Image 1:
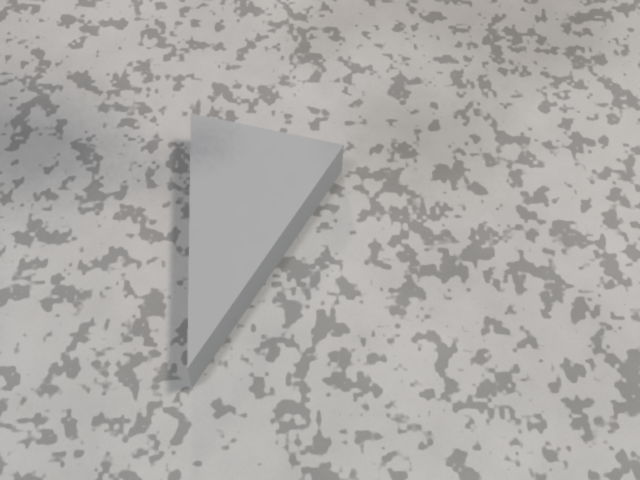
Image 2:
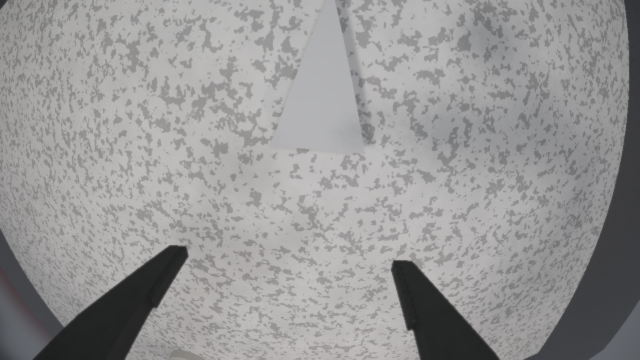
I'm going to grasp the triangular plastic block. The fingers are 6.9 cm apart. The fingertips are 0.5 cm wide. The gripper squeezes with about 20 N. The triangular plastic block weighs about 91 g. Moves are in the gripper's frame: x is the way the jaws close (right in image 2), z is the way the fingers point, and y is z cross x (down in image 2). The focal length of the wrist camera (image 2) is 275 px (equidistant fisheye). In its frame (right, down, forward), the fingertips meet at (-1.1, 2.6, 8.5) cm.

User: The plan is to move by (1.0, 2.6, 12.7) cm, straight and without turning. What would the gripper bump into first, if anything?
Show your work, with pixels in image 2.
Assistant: Path of the gripper's tip: (285, 261) to (320, 180)
Height above the table: 15.8 cm to 3.2 cm
Nothing is in the way.
Answer: Nothing
